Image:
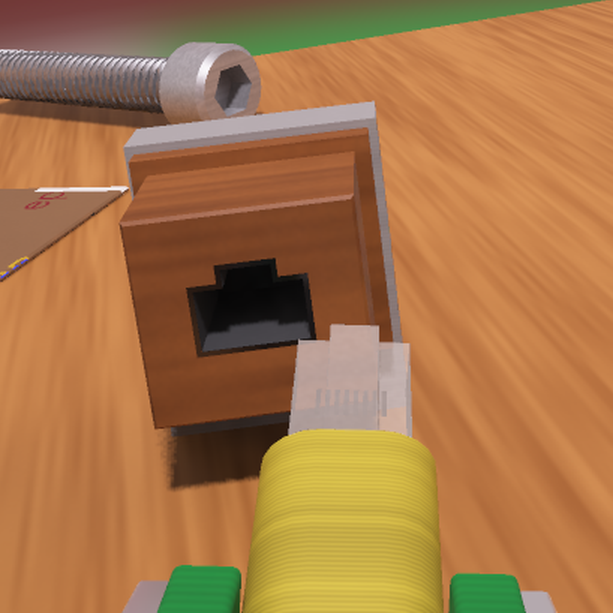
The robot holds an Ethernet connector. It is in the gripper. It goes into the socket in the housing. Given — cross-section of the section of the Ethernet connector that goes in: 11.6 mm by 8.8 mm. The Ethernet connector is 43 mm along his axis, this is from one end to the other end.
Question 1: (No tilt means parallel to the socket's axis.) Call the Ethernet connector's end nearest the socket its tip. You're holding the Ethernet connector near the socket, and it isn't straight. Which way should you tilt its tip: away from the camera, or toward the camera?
away

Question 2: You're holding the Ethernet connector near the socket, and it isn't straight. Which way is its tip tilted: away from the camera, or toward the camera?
toward

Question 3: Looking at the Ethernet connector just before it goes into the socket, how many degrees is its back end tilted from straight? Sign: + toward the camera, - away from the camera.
-15°

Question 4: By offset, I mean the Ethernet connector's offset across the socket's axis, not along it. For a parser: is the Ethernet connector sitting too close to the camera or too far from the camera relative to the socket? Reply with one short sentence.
It is too far from the camera.

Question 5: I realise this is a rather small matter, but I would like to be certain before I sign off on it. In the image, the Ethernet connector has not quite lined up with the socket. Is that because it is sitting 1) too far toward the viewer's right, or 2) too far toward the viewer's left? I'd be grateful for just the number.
1

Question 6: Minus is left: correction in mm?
-11.4 mm

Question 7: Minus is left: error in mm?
11.4 mm

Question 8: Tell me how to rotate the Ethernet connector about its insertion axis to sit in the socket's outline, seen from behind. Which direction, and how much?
Counterclockwise, 9 degrees

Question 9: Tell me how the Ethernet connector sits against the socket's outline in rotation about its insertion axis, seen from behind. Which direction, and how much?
Clockwise, 9 degrees
